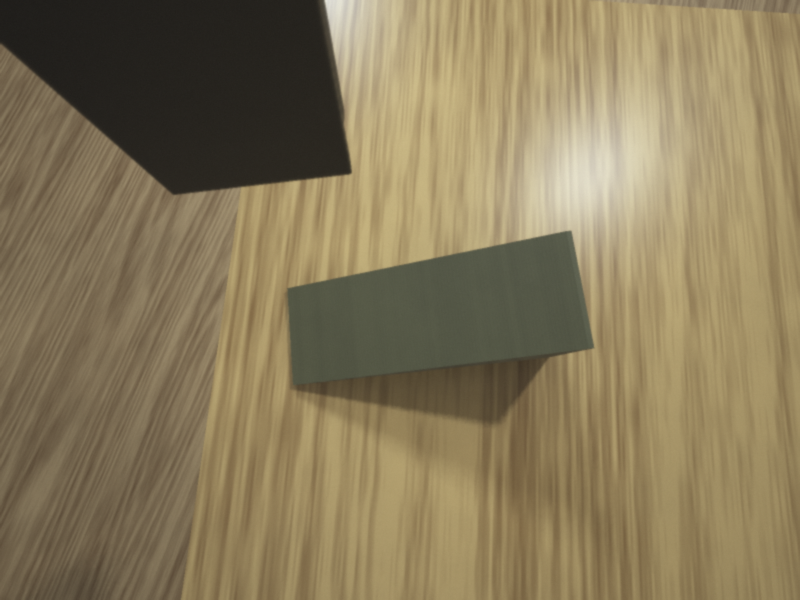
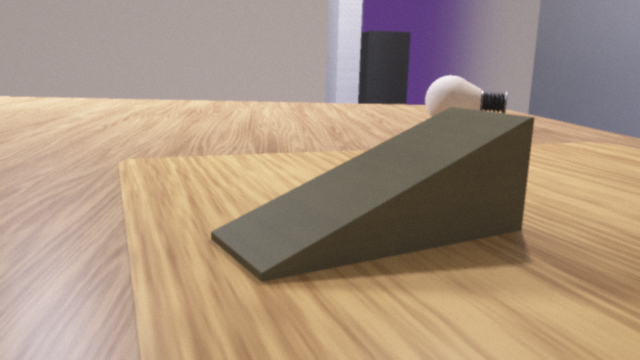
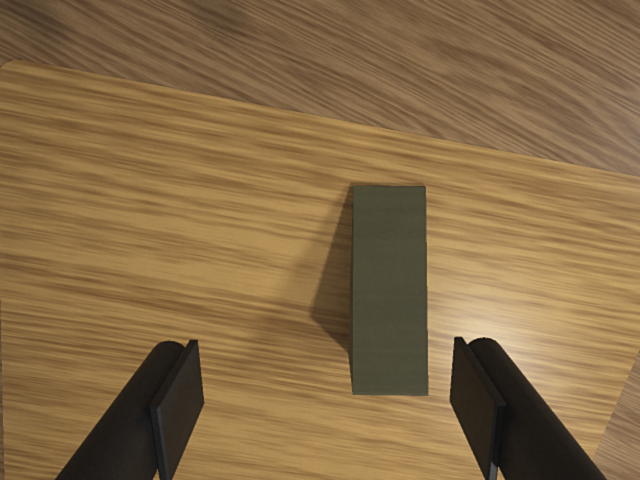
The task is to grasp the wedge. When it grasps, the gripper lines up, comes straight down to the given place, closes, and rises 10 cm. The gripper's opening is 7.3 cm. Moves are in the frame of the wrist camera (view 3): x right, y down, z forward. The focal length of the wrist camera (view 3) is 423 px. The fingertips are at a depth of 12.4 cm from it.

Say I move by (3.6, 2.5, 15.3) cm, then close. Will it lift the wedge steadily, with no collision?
Yes.
